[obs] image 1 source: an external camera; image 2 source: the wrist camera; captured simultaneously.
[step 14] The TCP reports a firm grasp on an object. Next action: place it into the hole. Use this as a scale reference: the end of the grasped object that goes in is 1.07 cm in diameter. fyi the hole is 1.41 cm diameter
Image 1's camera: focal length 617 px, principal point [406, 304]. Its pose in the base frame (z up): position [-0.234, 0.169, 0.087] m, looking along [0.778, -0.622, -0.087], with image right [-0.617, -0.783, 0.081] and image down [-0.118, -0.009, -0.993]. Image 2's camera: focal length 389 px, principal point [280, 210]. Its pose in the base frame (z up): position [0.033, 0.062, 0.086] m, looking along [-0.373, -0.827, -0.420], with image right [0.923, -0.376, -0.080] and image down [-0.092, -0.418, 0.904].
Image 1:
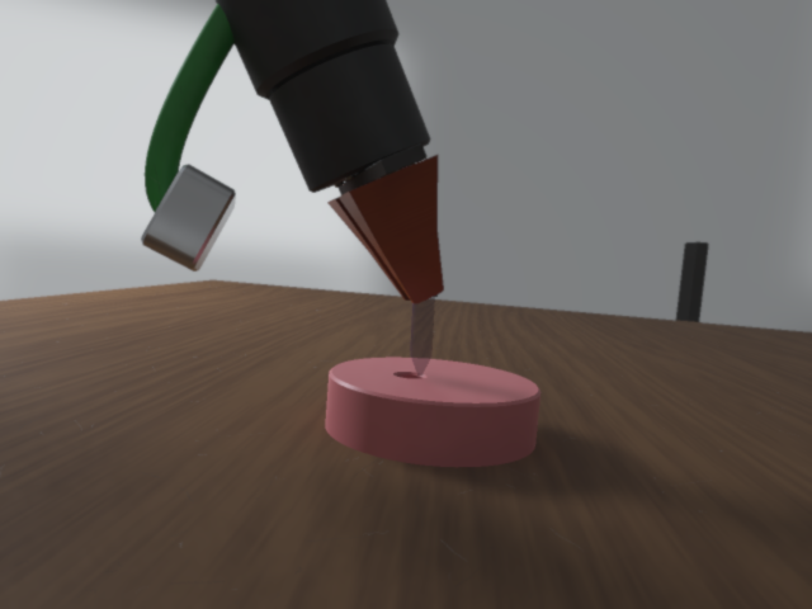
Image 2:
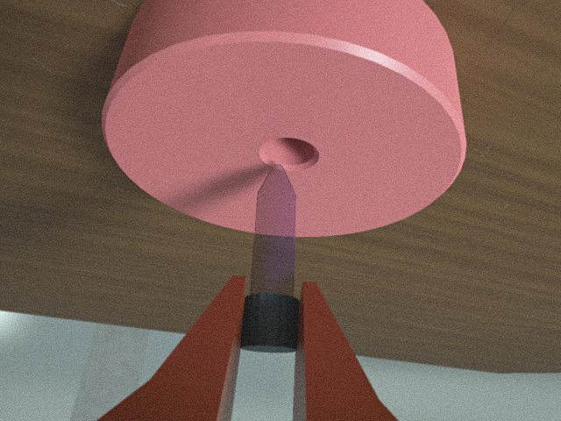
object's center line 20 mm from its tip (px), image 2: [274, 230]
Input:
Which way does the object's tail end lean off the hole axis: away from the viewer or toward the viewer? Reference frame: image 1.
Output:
away
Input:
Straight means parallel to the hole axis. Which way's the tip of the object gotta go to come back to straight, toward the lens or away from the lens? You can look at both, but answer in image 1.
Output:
Away
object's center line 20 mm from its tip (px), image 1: [422, 333]
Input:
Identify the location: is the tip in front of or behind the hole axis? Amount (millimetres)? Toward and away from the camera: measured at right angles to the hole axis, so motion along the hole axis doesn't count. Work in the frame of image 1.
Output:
1.6 mm in front
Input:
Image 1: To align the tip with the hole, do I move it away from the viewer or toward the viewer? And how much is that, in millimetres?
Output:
1.6 mm away
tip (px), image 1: [420, 374]
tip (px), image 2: [278, 165]
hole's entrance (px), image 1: [410, 375]
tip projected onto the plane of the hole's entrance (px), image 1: [419, 376]
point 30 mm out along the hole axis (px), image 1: [415, 314]
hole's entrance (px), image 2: [289, 155]
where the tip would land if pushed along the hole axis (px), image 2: [278, 162]
